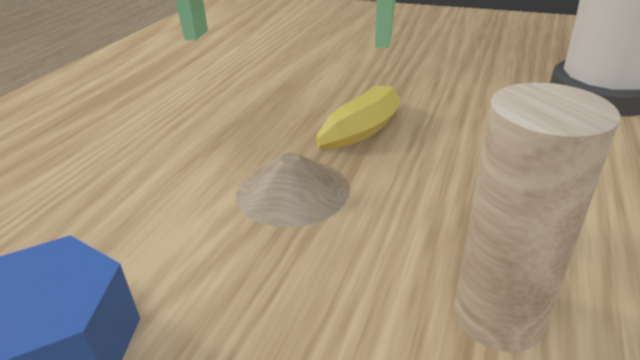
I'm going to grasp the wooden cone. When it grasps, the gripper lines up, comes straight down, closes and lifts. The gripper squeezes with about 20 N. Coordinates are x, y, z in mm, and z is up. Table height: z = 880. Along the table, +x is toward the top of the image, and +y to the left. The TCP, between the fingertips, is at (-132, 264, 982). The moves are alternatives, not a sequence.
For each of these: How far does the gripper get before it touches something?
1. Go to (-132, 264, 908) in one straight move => All the way
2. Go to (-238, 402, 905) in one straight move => About 177 mm
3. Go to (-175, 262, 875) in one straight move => About 111 mm
